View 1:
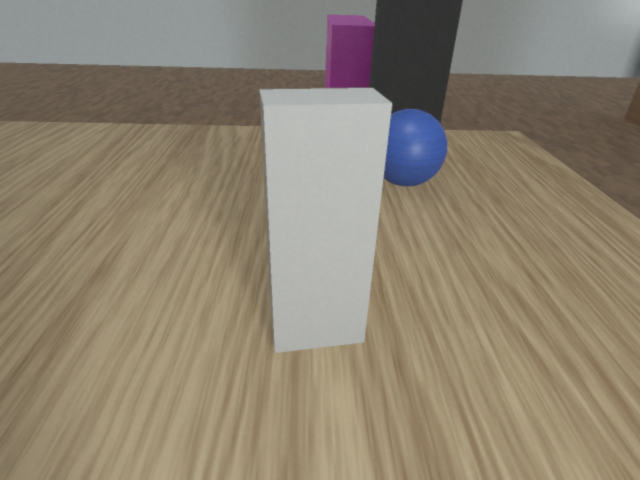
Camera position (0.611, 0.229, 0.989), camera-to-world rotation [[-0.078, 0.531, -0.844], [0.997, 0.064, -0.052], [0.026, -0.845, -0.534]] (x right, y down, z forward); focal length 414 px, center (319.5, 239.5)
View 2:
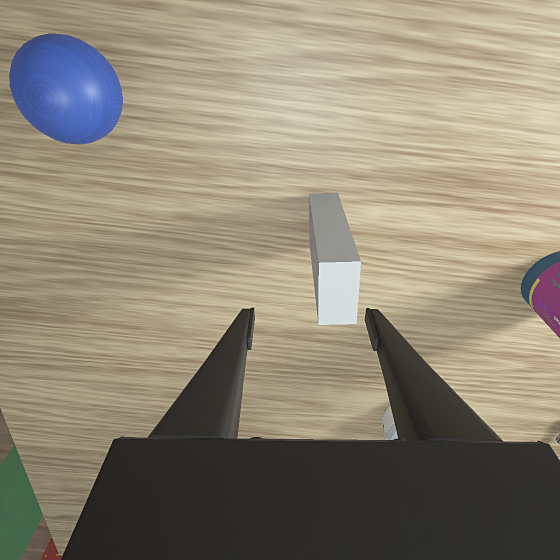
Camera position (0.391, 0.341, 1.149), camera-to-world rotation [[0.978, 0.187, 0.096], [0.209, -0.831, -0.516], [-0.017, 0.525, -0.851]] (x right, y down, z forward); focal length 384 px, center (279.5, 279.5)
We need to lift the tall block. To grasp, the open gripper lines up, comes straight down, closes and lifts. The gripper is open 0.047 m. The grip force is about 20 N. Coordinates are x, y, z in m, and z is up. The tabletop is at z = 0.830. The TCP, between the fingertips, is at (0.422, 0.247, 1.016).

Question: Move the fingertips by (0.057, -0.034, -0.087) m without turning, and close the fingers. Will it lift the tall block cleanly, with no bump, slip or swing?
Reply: No.

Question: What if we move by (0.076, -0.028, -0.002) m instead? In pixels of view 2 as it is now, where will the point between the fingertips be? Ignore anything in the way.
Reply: (447, 384)

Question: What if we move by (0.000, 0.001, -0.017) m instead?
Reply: (308, 289)

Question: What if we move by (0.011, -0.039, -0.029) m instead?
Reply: (308, 341)

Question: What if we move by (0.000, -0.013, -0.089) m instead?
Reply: (297, 246)

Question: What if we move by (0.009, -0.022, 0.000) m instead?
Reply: (317, 355)

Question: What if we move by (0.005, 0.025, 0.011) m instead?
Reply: (342, 279)

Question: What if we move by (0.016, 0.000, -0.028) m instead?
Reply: (337, 284)

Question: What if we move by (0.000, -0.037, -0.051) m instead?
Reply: (289, 310)
